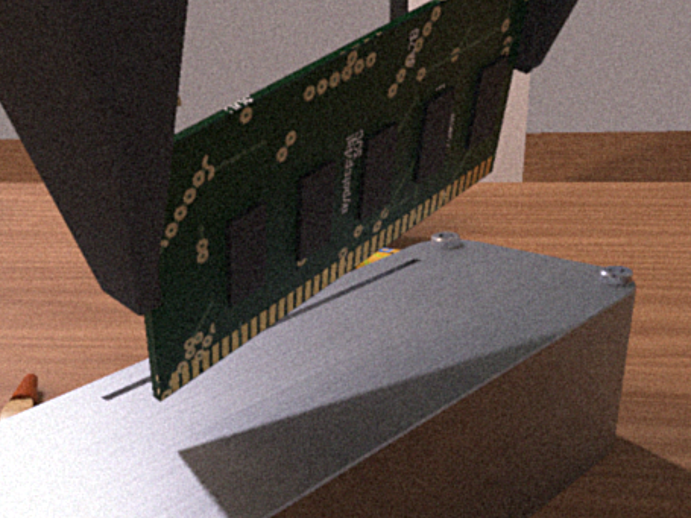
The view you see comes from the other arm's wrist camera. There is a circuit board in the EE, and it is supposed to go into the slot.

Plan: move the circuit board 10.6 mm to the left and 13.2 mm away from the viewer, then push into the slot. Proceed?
No. Swing the circuit board's top 4° to the left and 19° away from the viewer, pivoting on its bottom. Then make that move, and guide it straight in.
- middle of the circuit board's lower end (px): (343, 271)
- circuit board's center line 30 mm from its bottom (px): (358, 97)
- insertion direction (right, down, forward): [0.05, 0.86, 0.51]
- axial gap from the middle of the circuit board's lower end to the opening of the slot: 13.0 mm
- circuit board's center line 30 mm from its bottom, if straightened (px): (339, 73)
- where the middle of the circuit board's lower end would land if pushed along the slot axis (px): (344, 346)
